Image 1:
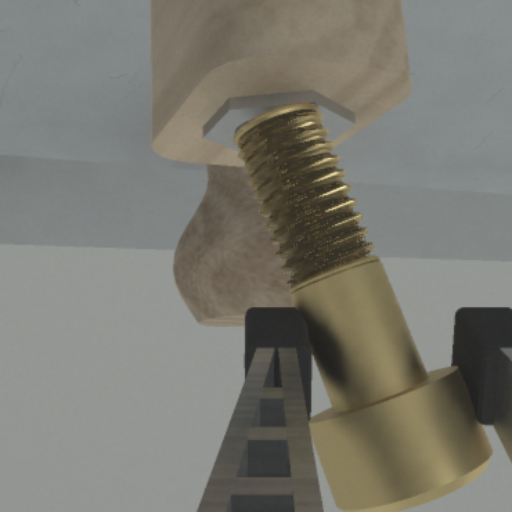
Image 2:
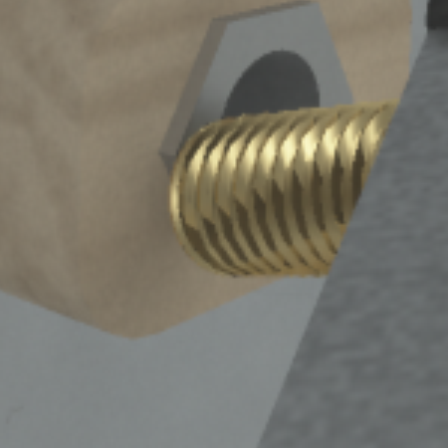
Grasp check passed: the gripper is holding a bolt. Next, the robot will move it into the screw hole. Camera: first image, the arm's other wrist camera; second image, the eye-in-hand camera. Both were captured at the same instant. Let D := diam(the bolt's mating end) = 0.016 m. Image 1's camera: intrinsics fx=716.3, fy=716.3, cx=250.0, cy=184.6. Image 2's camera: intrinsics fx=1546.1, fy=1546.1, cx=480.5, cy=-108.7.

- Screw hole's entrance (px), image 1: (278, 131)
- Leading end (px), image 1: (275, 122)
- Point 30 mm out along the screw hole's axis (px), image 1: (288, 294)
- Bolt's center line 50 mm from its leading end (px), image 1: (388, 413)
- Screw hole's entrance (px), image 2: (271, 126)
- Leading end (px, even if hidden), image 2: (226, 196)
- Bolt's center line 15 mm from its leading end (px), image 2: (332, 190)
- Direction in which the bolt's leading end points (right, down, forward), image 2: [-0.76, 0.16, 0.62]
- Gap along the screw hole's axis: 2.3 mm
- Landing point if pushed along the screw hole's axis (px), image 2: (209, 191)
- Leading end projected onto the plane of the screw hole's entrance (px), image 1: (274, 110)
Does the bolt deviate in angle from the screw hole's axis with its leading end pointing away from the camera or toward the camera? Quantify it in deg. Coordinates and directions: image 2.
Away, 11.2 degrees
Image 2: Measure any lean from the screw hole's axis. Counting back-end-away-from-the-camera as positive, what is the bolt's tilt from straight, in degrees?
-11.2 degrees
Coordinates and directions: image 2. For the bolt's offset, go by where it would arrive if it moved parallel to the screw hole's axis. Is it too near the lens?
Yes
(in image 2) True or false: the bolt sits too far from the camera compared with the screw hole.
False
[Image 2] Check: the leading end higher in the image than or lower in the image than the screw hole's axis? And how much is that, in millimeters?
Lower, 8.1 mm
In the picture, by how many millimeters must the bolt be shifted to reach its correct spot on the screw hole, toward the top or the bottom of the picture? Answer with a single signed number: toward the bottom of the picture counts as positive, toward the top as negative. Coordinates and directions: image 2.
-8.1 mm
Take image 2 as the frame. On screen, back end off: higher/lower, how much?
Higher, 13.3°
